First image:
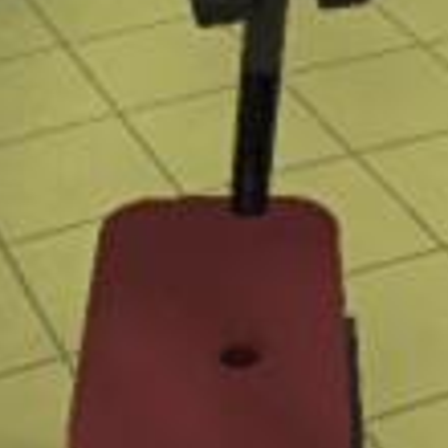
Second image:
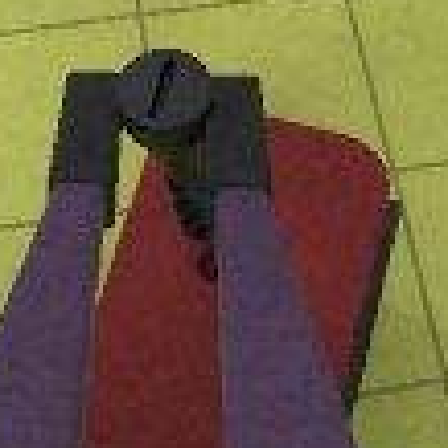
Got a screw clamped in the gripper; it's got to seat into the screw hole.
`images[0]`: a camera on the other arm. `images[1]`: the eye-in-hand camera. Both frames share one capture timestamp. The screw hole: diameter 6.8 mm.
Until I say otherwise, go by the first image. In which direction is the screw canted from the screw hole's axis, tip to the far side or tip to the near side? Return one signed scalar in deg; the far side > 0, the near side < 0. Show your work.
Tip at [248, 210]
30 mm back along its center line: [265, 21]
If it were straight, that would be at [243, 26]
The difference has a component of 6.1 px to the far side
At about 3.22 px/mm, that's 6.1 / 3.22 = 1.9 mm
Its upper end leans asin(1.9 / 30) = 4° that way, so its tip points to the near side
Answer: -4

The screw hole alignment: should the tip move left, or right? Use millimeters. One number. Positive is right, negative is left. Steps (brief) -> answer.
Tip at [248, 210], screw hole at [238, 348]
Gap along the axis ≈ 23.0 mm
Pushed straight in, it lands at [251, 333]
Its miss has a component of 13.7 px right
Scale that way ≈ 6.48 px/mm
Offset = 13.7 / 6.48 = 2.1 mm
Answer: -2.1

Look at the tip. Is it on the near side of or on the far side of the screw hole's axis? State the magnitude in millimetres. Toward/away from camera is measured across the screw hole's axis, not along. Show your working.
The first image: tip at [248, 210], screw hole at [238, 348]
The second image: tip at [201, 224], screw hole at [217, 261]
Let g be the gap along the axis, d the offset away from the first image's camera, and s the offset to the right in the first image
s ≈ 2.1 mm
In the first image it looks 20.2 mm out along the axis: 0.78 g + 0.62 d = 20.2
In the second image it looks 5.3 mm out along the axis: 0.36 g - 0.92 d + 0.15 s = 5.3
Solving: g = 23.0 mm, d = 3.6 mm
Answer: far side, 3.6 mm

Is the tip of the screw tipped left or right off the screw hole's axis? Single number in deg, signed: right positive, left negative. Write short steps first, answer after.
Tip at [248, 210]
30 mm back along its center line: [265, 21]
If it were straight, that would be at [243, 26]
The difference has a component of 22.0 px right
At about 7.42 px/mm, that's 22.0 / 7.42 = 3.0 mm
Its upper end leans asin(3.0 / 30) = 6° that way, so its tip points left
Answer: -6
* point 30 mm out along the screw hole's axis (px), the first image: [232, 183]
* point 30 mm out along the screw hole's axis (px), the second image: [222, 186]
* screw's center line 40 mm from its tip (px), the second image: [168, 108]
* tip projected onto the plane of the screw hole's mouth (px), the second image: [199, 278]

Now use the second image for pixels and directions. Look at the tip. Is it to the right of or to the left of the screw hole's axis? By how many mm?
left, 2.7 mm

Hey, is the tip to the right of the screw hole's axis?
no
